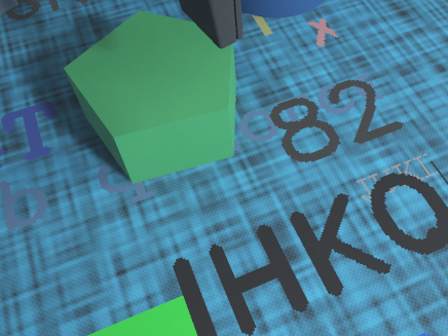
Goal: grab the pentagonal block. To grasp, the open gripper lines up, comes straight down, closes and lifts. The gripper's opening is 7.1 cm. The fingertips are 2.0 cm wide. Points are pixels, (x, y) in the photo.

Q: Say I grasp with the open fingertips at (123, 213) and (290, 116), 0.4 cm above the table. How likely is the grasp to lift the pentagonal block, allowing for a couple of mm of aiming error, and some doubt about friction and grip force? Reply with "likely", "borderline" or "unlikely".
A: borderline
